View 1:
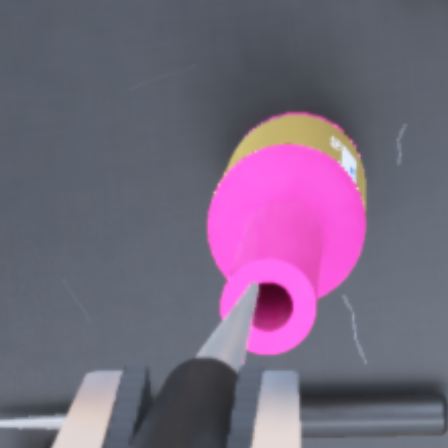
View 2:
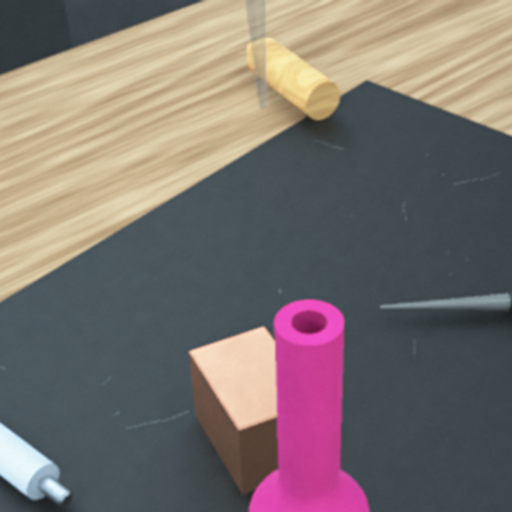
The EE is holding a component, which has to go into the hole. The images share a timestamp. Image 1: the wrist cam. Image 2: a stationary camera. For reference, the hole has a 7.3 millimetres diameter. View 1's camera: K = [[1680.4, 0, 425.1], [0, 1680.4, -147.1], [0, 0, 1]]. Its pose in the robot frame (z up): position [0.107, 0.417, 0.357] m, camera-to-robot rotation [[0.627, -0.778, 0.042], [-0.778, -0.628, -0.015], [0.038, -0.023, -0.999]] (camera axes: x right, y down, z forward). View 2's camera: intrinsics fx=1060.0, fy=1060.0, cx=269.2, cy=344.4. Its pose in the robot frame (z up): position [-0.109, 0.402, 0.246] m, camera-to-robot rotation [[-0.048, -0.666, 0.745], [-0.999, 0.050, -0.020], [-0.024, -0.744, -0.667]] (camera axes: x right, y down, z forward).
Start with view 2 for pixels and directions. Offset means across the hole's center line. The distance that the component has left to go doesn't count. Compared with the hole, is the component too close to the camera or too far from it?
Too far
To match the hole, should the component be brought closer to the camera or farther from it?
Closer
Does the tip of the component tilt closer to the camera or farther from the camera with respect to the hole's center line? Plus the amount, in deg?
Farther, 1°
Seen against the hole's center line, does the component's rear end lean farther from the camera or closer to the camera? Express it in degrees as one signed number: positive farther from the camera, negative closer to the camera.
-1
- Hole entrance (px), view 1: (268, 306)
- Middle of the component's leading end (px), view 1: (254, 286)
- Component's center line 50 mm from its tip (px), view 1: (198, 412)
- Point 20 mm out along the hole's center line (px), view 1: (260, 343)
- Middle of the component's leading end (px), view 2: (262, 107)
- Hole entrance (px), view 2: (309, 322)
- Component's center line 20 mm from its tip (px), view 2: (255, 2)
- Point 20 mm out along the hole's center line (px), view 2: (309, 241)
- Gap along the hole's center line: 4.26 cm
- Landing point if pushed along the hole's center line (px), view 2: (268, 291)
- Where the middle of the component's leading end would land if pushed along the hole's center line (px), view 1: (272, 218)
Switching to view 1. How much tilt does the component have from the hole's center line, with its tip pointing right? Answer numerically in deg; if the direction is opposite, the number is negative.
2
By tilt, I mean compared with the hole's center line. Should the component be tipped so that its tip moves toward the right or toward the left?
Its tip should move toward the left.
